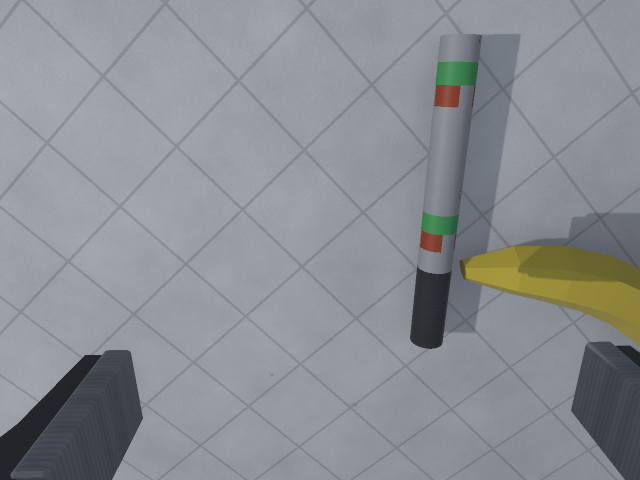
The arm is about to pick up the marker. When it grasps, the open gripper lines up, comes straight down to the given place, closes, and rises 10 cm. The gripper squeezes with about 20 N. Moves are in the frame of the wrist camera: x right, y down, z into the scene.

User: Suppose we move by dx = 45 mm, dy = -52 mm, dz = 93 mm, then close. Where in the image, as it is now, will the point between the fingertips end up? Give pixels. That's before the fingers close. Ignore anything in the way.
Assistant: [439, 201]

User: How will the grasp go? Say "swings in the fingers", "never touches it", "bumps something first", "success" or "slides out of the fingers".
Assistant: success
